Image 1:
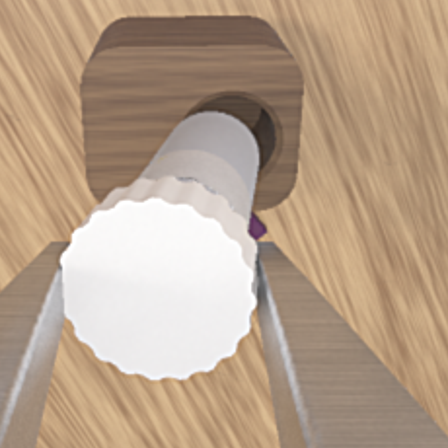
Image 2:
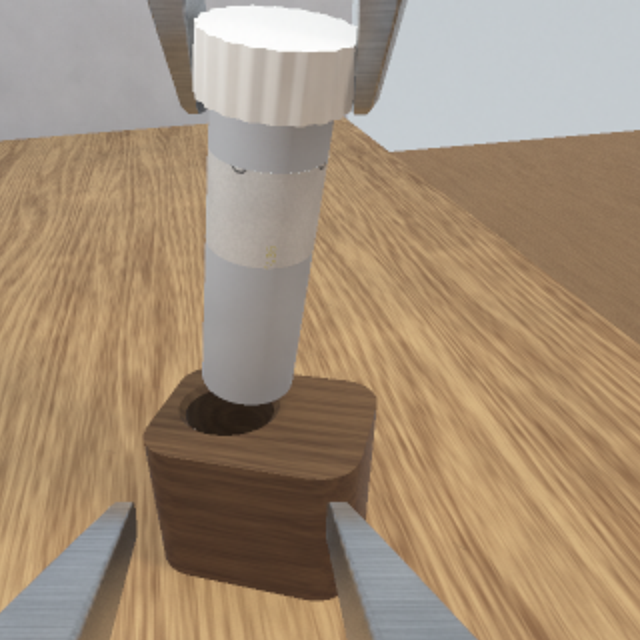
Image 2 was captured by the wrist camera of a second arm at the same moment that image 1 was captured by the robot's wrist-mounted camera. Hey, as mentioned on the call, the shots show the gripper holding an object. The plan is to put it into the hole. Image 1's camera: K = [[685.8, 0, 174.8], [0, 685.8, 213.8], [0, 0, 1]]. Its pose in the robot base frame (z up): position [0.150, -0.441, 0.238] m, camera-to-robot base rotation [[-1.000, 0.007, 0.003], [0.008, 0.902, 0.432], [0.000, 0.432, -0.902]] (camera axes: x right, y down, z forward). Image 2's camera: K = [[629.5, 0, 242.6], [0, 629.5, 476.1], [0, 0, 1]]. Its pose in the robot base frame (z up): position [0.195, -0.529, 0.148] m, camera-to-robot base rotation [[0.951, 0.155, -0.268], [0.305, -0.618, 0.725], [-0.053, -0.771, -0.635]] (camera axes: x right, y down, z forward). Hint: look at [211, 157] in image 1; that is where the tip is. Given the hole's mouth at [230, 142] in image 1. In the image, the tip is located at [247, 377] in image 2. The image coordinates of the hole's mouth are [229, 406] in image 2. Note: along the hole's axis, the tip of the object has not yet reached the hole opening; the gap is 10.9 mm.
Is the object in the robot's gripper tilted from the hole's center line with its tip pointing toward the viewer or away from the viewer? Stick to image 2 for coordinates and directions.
away
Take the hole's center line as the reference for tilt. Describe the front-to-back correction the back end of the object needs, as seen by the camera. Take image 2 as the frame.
Leaning away from the camera
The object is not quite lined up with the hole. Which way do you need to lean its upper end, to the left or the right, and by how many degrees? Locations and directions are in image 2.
To the left, 7°
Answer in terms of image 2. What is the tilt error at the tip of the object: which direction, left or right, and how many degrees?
Left, 7°
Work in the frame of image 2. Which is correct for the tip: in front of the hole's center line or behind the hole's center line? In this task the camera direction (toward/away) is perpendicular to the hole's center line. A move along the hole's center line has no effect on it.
in front
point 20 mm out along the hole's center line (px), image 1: [235, 166]
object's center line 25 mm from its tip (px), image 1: [201, 182]
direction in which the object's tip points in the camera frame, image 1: [0.16, -0.34, 0.93]
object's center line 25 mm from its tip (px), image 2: [253, 307]
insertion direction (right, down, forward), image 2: [0.05, 0.77, 0.63]
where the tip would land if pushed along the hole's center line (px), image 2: [248, 406]
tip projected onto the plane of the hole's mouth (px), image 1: [210, 145]
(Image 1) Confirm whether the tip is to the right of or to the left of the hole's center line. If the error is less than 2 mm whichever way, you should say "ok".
left
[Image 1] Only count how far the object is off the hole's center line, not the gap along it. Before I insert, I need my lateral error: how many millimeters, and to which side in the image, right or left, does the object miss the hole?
6 mm, left
